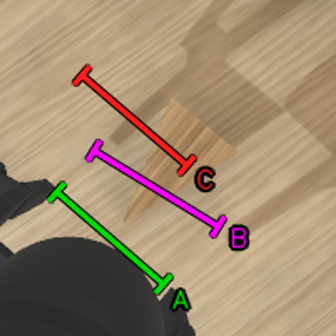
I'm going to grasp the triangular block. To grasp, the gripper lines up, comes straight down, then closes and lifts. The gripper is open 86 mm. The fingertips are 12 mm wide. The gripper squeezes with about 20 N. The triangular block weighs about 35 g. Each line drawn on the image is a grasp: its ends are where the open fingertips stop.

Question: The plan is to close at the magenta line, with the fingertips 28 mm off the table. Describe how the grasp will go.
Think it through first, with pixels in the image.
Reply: Open fingertips: (94, 150) and (218, 226)
Way in: clear.
The fingers overlap it by 3 mm from their tips.
Width at the pads: 22 mm
Once gripped, the pads press on it about 20° from head-on.
Weight: about 35 g
Center of mass: (176, 157), 22 mm horizontally from the middle of where it's gripped
The pads can hold that.
Answer: It's held firmly, and lifts cleanly.
